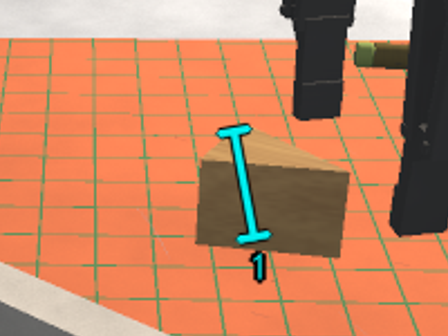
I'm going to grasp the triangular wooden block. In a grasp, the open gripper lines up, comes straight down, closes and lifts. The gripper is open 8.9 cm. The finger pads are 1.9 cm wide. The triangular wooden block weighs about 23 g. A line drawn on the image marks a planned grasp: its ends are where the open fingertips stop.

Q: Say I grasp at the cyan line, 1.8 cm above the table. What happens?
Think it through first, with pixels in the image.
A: Open fingertips: [253, 237] and [234, 131]
Way in: clear.
The fingers overlap it by 2.0 cm from their tips.
Width at the pads: 3.7 cm
Once gripped, the pads press on it head-on.
Weight: about 23 g
Center of mass: [259, 193], 0.8 cm horizontally from the middle of where it's gripped
The pads can hold that.
Answer: It's held firmly, and lifts cleanly.
